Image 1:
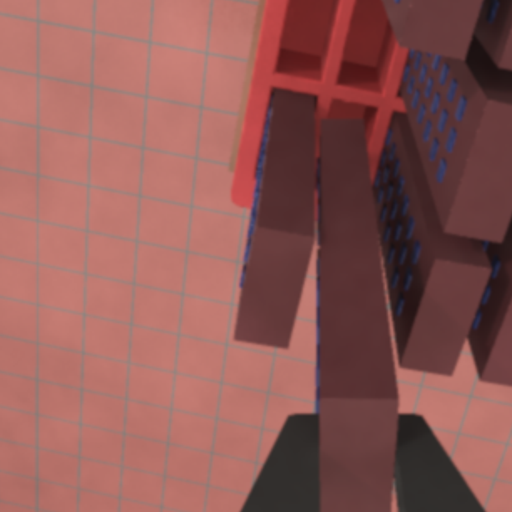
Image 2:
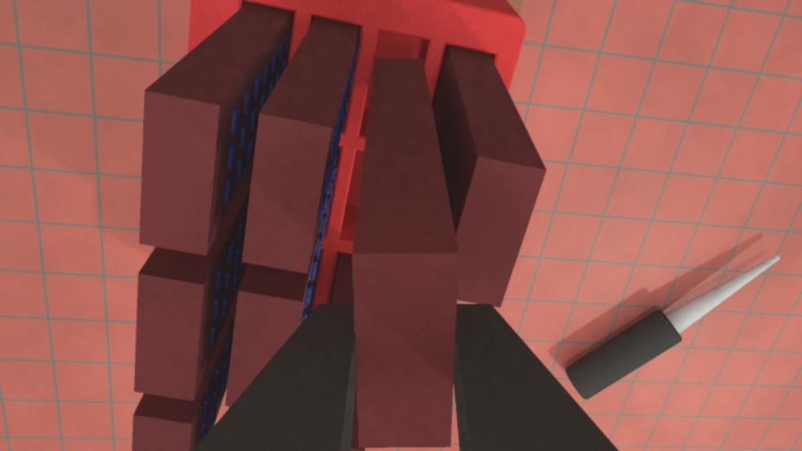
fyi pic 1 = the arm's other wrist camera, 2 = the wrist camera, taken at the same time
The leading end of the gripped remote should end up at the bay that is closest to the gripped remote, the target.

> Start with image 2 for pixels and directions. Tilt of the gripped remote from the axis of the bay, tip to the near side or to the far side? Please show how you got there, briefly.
If it were straight, the gripped remote would be seen about 18° from end-on
It's seen about 16° from end-on
Its rear end leans 18 - 16 = 2° to the near side, so its tip points to the far side
Final answer: far side
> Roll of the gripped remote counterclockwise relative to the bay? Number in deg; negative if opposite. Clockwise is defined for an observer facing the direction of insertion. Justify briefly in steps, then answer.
Across its tip, its midline runs from (376, 113) to (422, 113)
Matched to the bay, that would run from (376, 109) to (421, 118)
So it's rolled about 12° counterclockwise
Final answer: 12
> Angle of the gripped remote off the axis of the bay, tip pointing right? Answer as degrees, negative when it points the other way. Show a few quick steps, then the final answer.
Tip at (399, 113)
50 mm back along its center line: (400, 177)
If it were straight, that would be at (398, 184)
The difference has a component of 1.8 px right
At about 4.46 px/mm, that's 1.8 / 4.46 = 0.4 mm
Its rear end leans asin(0.4 / 50) = 0° that way
Final answer: 0
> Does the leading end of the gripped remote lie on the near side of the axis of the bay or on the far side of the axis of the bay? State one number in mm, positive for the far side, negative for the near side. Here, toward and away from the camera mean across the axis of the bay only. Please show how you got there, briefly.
Image 2: tip at (399, 113), bay at (393, 90)
Image 1: tip at (340, 164), bay at (344, 150)
Let g be the gap along the axis, d the offset away from image 2's camera, and s the offset to the right in image 2
s ≈ 1.9 mm
In image 2 it looks 6.7 mm out along the axis: 0.28 g + 0.96 d - 0.02 s = 6.7
In image 1 it looks 4.6 mm out along the axis: 0.42 g - 0.9 d - 0.11 s = 4.6
Solving: g = 16.3 mm, d = 2.3 mm
Final answer: 2.3
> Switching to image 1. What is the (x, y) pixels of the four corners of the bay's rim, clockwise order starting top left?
(333, 99), (379, 108), (355, 197), (312, 189)
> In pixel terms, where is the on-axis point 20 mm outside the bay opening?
(347, 176)
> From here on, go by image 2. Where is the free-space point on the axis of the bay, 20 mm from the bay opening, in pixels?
(392, 110)
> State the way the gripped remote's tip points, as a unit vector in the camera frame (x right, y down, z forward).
[-0.01, -0.43, 0.90]
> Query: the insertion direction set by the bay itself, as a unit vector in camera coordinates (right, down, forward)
[0.00, -0.46, 0.89]
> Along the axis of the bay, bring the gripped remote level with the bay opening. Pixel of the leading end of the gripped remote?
(399, 97)
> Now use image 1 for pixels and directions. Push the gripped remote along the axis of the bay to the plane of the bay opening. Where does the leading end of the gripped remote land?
(339, 143)
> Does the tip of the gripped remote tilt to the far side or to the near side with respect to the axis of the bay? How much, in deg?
2° to the near side
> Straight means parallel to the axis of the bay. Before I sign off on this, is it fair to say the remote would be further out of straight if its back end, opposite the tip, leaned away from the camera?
Yes
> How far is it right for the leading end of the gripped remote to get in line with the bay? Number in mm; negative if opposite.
1.7
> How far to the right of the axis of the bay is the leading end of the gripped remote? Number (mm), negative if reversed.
-1.7
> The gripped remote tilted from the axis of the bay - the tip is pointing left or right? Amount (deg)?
1° right
